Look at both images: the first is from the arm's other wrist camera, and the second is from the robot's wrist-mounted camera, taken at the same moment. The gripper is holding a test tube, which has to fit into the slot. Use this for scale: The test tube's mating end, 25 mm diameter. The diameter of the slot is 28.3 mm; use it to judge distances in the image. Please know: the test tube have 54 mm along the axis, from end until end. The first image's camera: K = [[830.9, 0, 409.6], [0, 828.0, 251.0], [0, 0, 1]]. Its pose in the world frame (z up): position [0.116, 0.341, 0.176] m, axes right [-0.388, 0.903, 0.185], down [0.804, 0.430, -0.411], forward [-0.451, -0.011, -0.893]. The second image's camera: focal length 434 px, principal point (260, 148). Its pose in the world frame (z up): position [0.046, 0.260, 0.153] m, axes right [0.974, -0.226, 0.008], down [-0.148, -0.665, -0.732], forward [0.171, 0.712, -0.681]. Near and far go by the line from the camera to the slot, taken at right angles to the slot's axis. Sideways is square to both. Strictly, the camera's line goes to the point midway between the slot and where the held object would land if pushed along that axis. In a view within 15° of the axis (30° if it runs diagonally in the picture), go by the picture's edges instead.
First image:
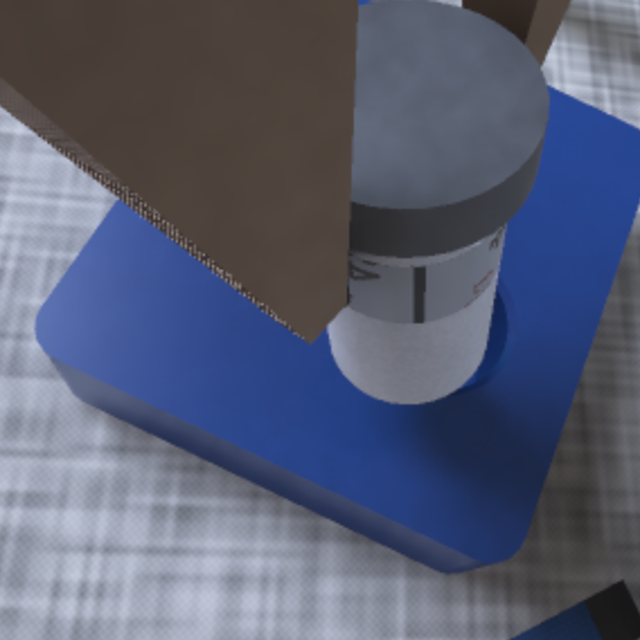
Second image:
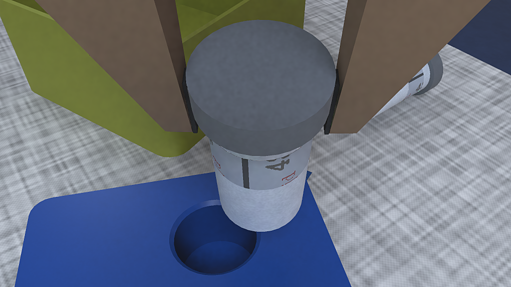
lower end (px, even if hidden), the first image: (408, 333)
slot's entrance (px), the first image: (438, 316)
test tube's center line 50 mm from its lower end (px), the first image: (406, 121)
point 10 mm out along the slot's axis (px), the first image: (450, 297)
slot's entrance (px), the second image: (215, 234)
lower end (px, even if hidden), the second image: (261, 194)
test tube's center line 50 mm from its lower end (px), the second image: (260, 83)
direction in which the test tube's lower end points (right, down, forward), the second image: [0.00, 0.55, 0.84]
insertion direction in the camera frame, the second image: [-0.01, 0.73, 0.68]
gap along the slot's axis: 22.3 mm
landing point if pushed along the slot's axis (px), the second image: (260, 237)
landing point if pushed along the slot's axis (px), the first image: (386, 372)
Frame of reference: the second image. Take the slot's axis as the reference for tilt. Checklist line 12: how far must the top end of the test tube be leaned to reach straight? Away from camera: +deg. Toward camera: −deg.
14°
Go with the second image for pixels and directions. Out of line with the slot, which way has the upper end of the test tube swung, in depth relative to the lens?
Toward the lens
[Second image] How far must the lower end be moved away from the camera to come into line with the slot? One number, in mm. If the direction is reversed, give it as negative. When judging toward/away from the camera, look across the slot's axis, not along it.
2.4
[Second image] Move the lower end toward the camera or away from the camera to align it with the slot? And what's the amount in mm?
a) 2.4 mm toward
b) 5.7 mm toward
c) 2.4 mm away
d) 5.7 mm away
c
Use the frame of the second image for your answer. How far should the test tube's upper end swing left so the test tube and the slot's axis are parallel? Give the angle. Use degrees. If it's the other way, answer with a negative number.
-2
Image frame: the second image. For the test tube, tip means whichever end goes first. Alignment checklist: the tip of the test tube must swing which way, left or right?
left
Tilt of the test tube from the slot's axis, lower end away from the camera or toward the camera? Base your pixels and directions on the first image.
toward
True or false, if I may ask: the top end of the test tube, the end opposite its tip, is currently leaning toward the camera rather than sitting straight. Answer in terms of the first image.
False
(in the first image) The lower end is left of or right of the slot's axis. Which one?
left
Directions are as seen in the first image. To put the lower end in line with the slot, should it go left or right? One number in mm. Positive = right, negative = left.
3.0
